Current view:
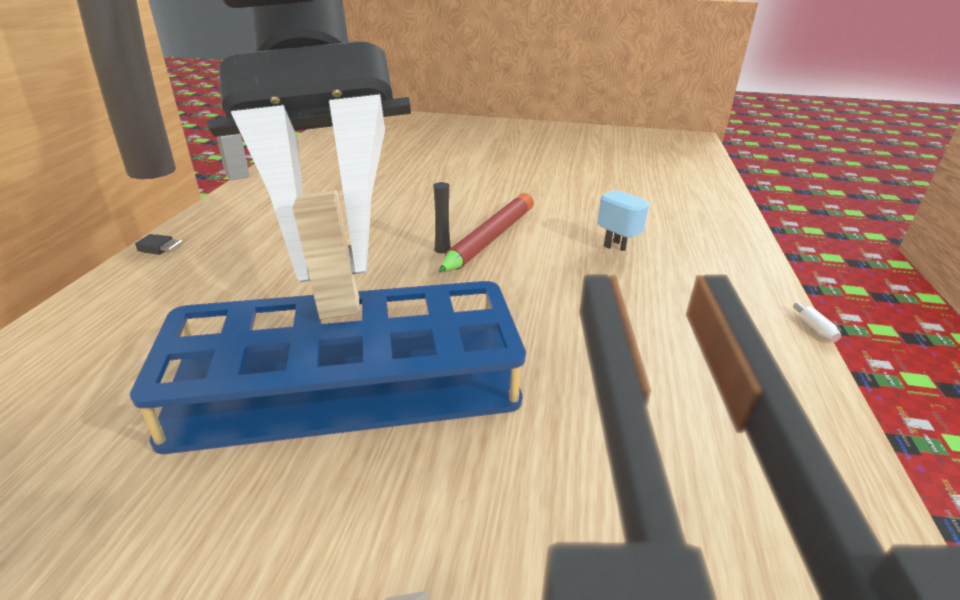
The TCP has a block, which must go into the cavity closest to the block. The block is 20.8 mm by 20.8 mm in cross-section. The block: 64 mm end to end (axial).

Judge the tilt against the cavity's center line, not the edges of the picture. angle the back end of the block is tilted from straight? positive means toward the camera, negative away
-7°

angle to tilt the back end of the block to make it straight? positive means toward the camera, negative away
+7°

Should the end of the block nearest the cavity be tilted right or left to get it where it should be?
left

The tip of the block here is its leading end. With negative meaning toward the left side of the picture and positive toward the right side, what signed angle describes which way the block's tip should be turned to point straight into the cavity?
-4°
